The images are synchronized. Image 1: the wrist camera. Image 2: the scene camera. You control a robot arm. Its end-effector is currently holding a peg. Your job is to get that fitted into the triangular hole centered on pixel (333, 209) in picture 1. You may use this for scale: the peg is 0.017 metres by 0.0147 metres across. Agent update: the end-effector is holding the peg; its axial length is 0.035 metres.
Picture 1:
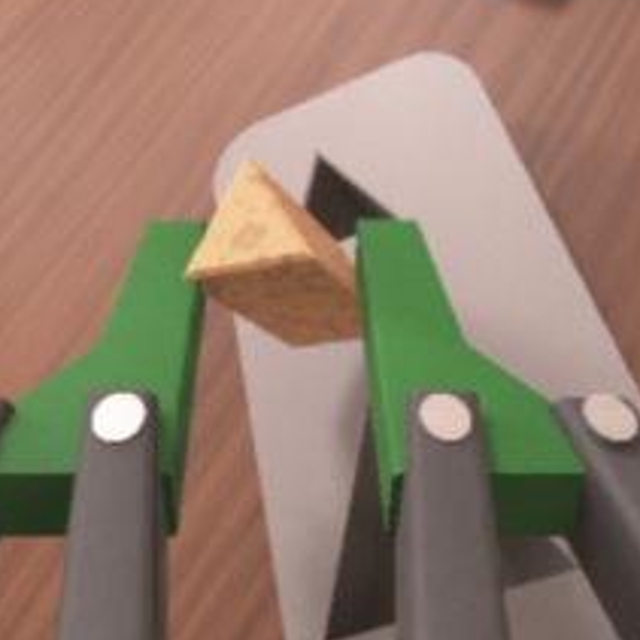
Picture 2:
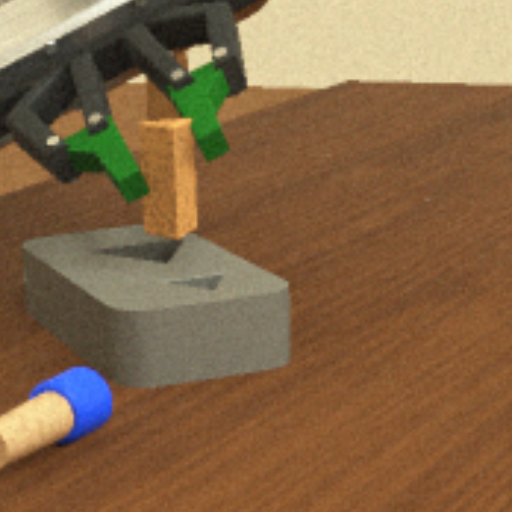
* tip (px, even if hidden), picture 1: (344, 308)
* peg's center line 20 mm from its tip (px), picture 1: (294, 267)
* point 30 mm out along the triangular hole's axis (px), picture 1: (265, 136)
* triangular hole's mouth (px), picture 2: (198, 281)
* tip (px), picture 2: (173, 234)
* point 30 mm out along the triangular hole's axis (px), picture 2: (195, 183)
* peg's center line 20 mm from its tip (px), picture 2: (170, 171)
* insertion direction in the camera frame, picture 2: [0.06, 0.94, 0.32]
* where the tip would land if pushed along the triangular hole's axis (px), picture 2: (174, 266)
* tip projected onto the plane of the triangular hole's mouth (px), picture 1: (365, 325)

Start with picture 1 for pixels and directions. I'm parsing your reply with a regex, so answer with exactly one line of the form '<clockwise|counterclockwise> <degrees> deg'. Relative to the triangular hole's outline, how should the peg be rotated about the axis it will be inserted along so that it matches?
counterclockwise 11.9 deg

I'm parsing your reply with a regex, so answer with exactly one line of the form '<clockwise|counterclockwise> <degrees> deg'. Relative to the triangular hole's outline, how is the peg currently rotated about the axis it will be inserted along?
clockwise 11.9 deg

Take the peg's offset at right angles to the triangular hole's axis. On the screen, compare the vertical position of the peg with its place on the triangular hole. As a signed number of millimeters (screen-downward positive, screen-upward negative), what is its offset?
+20.9 mm

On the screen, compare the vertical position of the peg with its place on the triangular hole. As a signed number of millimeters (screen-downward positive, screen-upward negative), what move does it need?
-20.9 mm

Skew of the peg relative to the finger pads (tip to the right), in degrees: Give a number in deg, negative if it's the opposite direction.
23.7
